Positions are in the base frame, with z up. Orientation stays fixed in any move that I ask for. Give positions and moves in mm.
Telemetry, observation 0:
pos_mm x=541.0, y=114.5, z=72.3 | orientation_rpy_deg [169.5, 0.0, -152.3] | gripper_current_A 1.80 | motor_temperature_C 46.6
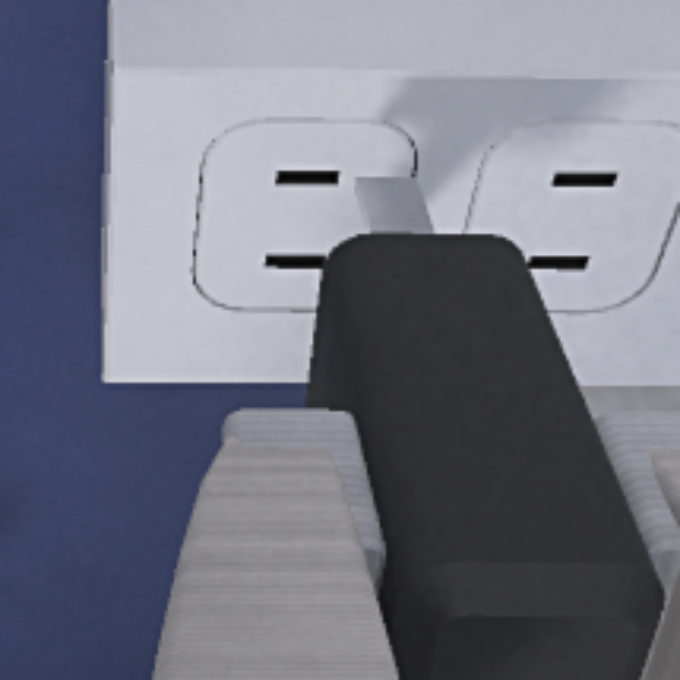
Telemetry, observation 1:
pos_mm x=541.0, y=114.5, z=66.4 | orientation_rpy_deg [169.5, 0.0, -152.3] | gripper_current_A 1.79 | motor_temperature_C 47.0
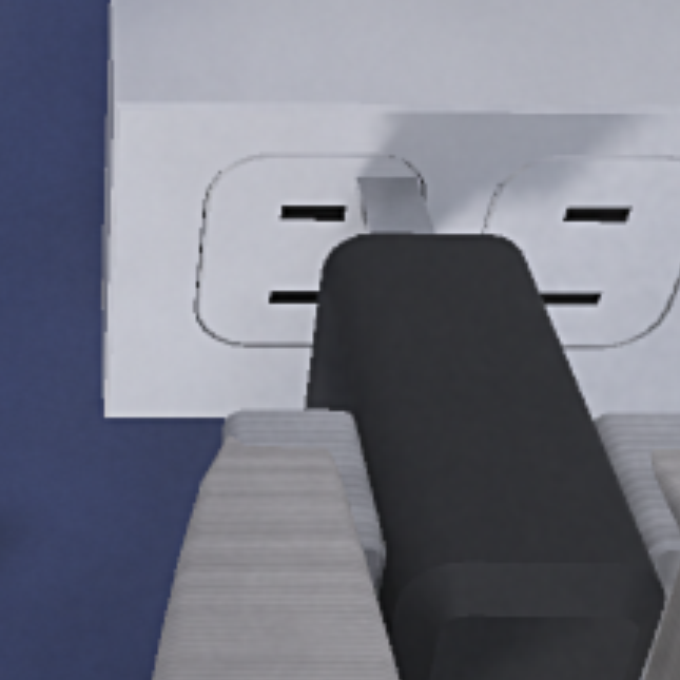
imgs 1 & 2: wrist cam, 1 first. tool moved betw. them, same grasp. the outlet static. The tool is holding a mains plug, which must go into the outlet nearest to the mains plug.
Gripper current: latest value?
1.79 A
